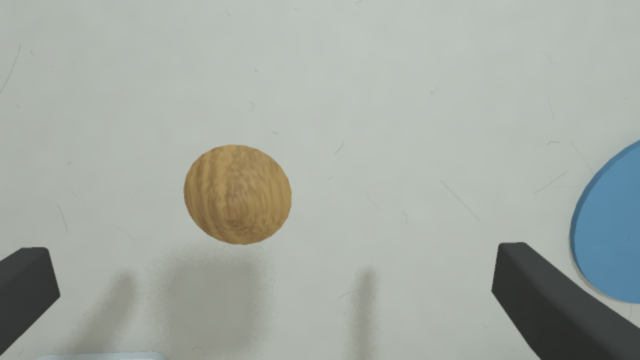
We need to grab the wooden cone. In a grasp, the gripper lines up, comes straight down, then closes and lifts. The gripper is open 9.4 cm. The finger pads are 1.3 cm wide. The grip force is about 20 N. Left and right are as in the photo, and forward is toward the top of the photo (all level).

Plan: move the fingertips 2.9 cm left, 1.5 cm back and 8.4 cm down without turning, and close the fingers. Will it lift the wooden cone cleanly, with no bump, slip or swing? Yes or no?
No
